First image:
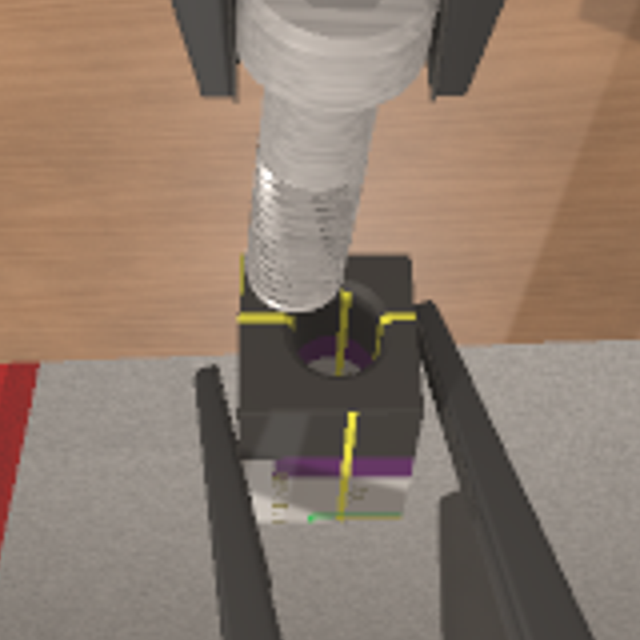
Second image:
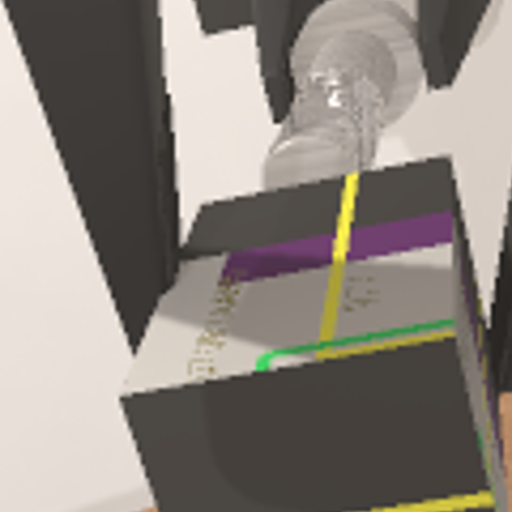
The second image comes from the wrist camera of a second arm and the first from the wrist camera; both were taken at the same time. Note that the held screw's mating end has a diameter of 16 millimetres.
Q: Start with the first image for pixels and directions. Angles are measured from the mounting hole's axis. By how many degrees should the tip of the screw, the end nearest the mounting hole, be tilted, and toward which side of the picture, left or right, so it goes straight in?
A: 3° to the right

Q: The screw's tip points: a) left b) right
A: a

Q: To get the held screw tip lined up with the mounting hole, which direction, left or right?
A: Right

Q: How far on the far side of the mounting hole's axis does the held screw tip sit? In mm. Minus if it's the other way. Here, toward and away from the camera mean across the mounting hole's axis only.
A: -6

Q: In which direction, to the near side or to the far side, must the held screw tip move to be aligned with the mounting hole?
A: Far side
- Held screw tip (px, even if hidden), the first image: (294, 270)
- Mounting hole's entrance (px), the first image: (337, 327)
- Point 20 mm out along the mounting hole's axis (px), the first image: (343, 269)
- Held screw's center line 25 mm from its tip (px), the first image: (308, 180)
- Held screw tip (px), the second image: (311, 186)
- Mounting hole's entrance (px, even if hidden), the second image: (365, 286)
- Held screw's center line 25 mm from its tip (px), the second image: (333, 129)
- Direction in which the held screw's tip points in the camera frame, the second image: [-0.12, 0.42, -0.90]
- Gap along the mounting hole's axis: 28 mm
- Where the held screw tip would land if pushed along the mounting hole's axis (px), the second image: (293, 264)
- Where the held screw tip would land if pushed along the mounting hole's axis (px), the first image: (291, 353)

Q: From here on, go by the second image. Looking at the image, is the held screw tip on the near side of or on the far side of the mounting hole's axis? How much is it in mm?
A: Near side, 1 mm
